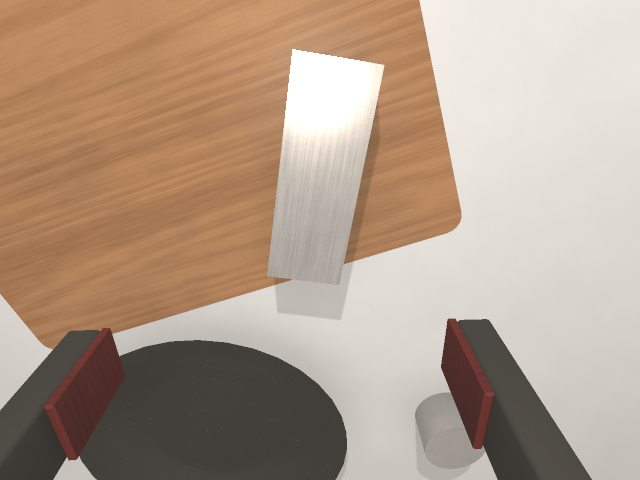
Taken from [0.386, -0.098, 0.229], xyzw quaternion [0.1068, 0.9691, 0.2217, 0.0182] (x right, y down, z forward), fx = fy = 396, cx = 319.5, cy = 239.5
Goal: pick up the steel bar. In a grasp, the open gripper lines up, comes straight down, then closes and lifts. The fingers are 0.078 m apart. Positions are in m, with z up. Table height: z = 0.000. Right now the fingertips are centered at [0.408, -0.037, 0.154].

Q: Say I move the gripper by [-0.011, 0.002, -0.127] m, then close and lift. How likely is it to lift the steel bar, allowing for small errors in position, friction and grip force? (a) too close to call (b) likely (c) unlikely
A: a
